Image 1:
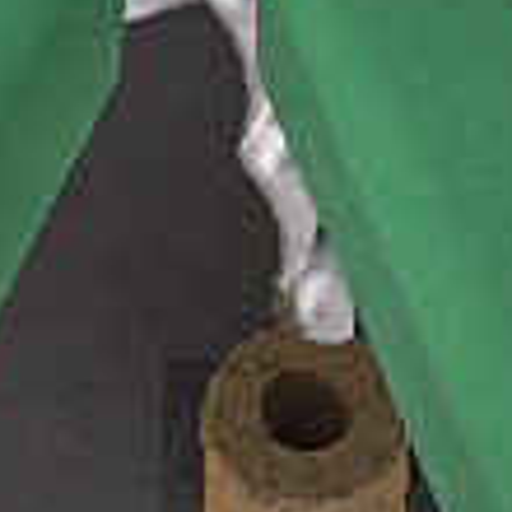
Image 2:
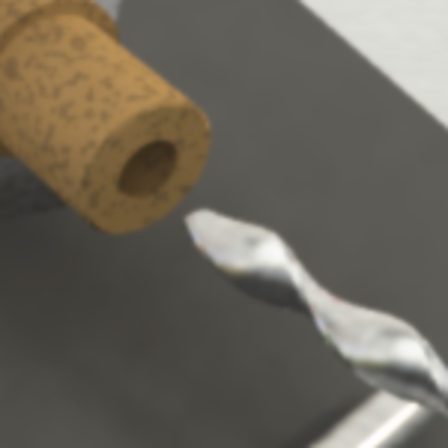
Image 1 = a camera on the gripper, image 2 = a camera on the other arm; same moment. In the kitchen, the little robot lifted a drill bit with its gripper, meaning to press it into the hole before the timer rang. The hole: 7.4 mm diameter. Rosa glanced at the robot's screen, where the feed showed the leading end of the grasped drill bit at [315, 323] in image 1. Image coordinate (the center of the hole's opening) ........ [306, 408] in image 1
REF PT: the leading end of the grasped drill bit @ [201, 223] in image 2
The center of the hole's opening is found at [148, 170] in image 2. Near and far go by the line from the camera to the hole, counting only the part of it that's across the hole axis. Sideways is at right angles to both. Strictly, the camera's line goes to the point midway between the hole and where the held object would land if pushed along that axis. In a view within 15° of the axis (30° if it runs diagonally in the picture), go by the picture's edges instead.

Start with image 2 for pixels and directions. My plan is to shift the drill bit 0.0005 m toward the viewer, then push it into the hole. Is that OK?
No. That move goes the wrong way. Swing the drill bit's back end 5° toward the bottom of the picture and 7° toward the viewer, pivoting on its leading end. Shift the drill bit 0.0005 m away from the viewer. Then push it straight in.

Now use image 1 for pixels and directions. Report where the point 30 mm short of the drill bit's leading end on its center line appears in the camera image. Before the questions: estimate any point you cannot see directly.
[255, 30]

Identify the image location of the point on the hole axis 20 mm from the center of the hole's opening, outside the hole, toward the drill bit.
[307, 229]

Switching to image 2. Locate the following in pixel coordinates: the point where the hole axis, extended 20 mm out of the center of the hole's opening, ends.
[274, 280]

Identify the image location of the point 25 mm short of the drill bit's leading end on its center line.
[405, 366]

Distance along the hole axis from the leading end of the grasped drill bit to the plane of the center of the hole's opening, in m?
0.0098 m

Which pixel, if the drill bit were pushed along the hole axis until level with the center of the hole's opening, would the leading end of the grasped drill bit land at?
[142, 171]

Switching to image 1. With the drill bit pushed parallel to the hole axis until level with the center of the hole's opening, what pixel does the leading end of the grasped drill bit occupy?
[314, 407]
